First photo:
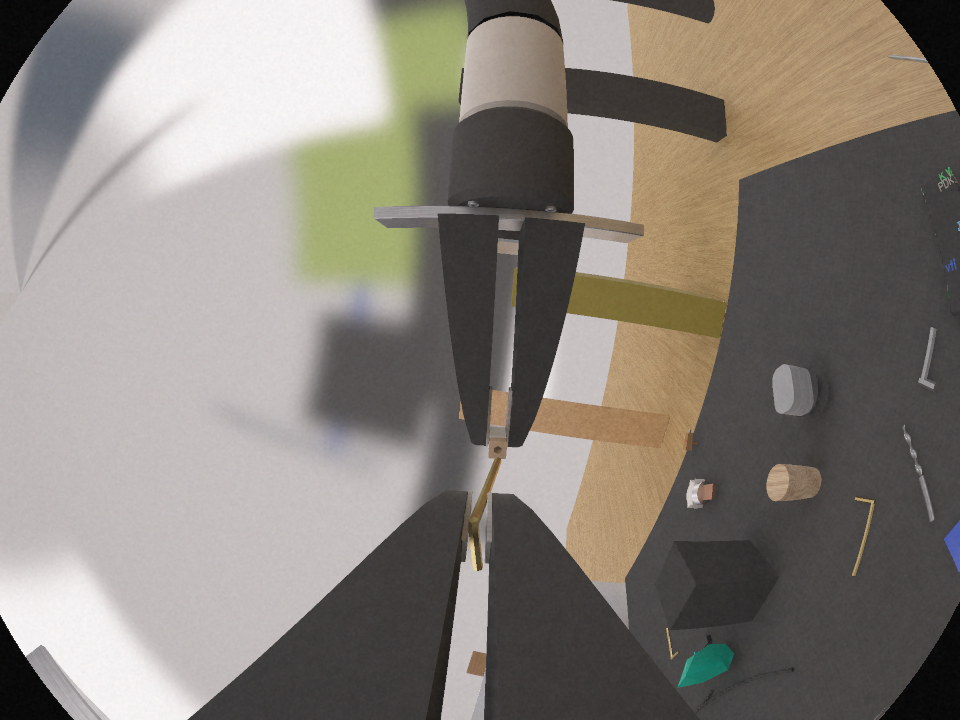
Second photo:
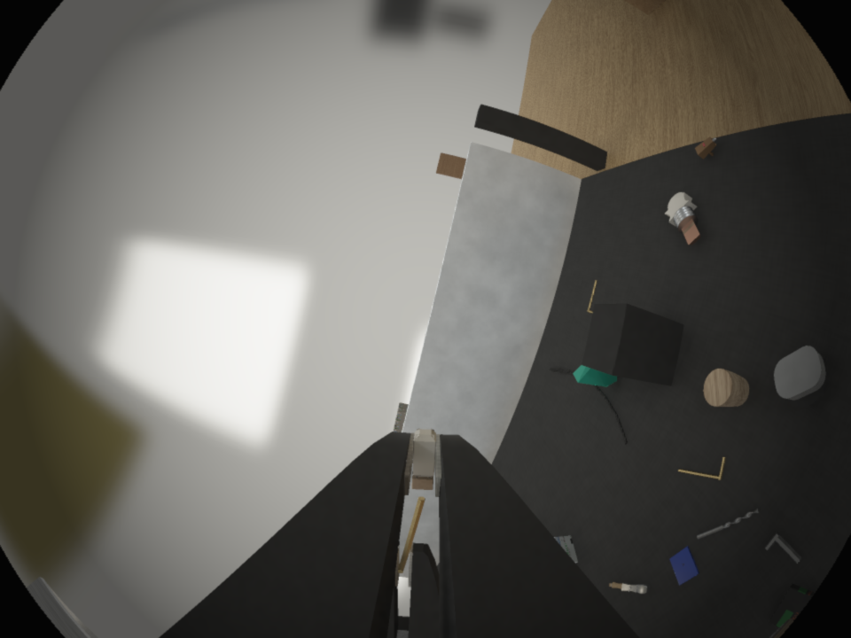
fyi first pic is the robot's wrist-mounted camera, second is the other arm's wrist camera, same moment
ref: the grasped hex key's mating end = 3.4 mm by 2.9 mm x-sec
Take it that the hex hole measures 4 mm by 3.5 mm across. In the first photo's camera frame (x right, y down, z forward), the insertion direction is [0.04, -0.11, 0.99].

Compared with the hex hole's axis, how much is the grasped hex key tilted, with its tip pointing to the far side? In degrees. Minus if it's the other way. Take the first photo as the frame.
1

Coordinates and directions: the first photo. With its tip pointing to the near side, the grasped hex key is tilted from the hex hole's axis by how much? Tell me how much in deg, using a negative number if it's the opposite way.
-1

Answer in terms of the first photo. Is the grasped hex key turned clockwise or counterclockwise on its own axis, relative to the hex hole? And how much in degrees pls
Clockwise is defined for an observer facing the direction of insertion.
Can't tell exactly from this view: probably between 14° clockwise and 21° counterclockwise. A closer look or another angle would help.

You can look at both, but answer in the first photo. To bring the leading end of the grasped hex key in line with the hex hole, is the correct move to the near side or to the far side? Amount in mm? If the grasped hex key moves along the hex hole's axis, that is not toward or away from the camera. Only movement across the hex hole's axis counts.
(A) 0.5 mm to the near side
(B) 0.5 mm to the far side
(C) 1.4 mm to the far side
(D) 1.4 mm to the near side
D

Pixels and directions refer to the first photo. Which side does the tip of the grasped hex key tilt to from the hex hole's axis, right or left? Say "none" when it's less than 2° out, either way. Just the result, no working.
right

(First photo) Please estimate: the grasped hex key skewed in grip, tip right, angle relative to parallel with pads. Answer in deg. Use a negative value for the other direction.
9
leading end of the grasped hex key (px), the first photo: [498, 460]
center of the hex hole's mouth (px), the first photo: [497, 450]
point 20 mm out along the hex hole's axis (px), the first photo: [498, 467]
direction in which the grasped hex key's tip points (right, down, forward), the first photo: [0.20, -0.10, 0.97]
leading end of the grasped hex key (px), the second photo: [421, 498]
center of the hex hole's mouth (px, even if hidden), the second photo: [422, 483]
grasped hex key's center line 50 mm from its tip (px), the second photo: [401, 567]
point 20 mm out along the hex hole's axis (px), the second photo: [420, 519]
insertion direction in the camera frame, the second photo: [0.04, -1.00, -0.05]
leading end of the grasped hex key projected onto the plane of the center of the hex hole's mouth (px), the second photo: [422, 481]
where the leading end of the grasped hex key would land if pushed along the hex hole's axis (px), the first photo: [497, 452]
